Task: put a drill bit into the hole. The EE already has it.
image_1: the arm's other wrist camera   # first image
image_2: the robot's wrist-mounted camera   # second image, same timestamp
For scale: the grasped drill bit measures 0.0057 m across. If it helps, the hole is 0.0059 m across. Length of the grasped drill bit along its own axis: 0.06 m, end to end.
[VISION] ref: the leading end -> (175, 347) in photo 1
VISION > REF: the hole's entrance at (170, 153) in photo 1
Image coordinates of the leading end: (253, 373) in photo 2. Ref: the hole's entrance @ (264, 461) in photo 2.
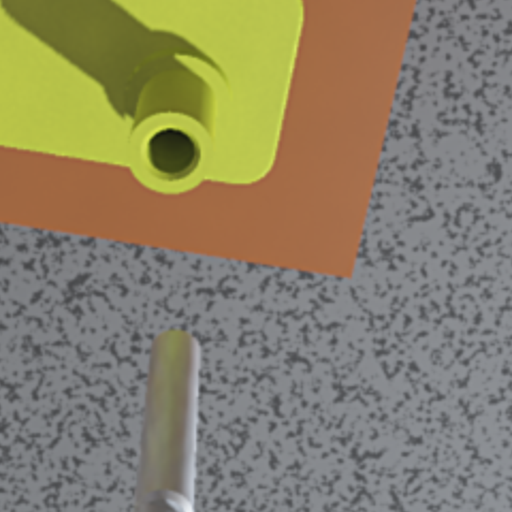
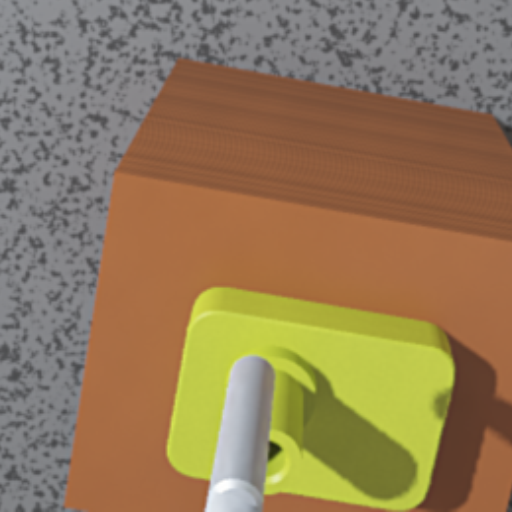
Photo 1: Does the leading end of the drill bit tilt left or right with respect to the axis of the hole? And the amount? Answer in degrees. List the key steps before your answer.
Leading end at (175, 347)
20 mm back along its center line: (166, 466)
If it were straight, that would be at (164, 460)
The difference has a component of 2.8 px right
At about 10.07 px/mm, that's 2.8 / 10.07 = 0.3 mm
Its back end leans asin(0.3 / 20) = 1° that way, so its leading end points left
Answer: Left, 1°
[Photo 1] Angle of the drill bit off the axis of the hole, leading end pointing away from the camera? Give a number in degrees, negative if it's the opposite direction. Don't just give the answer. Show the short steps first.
Leading end at (175, 347)
20 mm back along its center line: (166, 466)
If it were straight, that would be at (164, 460)
The difference has a component of 5.5 px away from the camera
At about 8.55 px/mm, that's 5.5 / 8.55 = 0.6 mm
Its back end leans asin(0.6 / 20) = 2° that way, so its leading end points towards the camera
Answer: -2
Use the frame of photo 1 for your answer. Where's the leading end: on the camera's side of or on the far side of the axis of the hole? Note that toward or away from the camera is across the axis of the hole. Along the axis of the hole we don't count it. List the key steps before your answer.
Photo 1: leading end at (175, 347), hole at (170, 153)
Photo 2: leading end at (253, 373), hole at (264, 461)
Let g be the gap along the axis, d the offset away from photo 1's camera, and s the offset to the right in photo 1
s ≈ 3.3 mm
In photo 1 it looks 22.2 mm out along the axis: 0.4 g + 0.92 d - 0.03 s = 22.2
In photo 2 it looks -10.2 mm out along the axis: 0.57 g - 0.82 d - 0.04 s = -10.2
Solving: g = 10.6 mm, d = 19.6 mm
Answer: Far side
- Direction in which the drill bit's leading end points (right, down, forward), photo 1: [-0.02, -0.31, 0.95]
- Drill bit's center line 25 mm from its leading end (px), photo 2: (236, 495)
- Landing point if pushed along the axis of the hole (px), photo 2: (257, 332)
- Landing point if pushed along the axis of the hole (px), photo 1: (179, 300)
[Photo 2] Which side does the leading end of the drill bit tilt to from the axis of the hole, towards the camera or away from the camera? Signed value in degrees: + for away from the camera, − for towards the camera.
2
